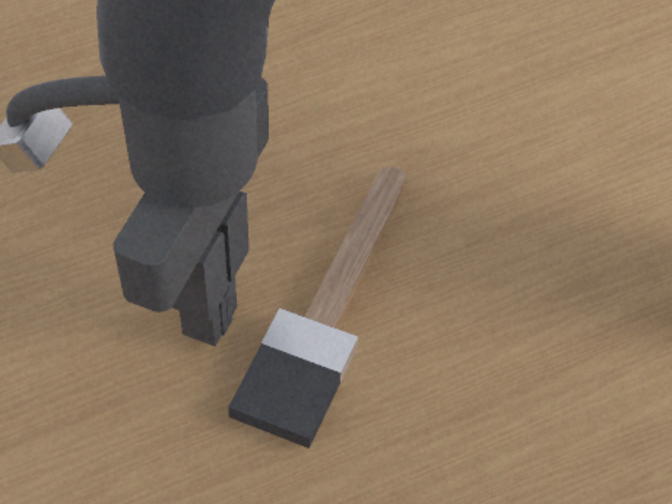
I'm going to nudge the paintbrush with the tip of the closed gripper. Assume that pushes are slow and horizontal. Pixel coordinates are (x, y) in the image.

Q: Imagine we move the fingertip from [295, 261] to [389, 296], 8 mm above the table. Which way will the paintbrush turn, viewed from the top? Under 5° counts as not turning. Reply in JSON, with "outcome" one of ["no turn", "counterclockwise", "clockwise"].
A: {"outcome": "clockwise"}
